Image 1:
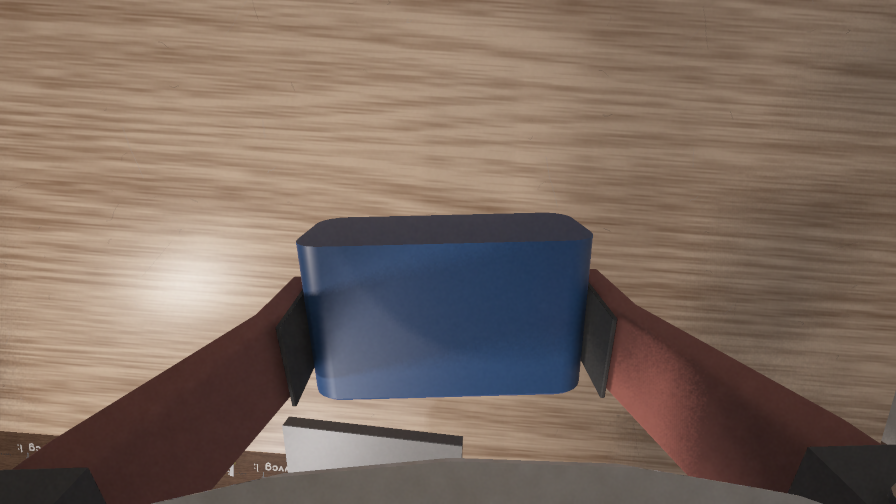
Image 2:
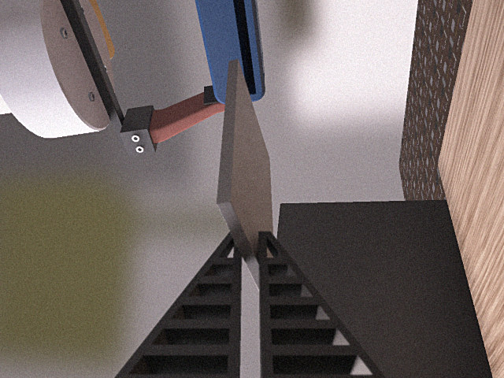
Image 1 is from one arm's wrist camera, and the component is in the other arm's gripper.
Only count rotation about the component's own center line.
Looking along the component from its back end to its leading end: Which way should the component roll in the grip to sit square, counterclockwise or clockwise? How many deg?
16° clockwise
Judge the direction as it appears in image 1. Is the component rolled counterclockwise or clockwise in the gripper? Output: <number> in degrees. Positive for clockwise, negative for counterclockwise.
+16
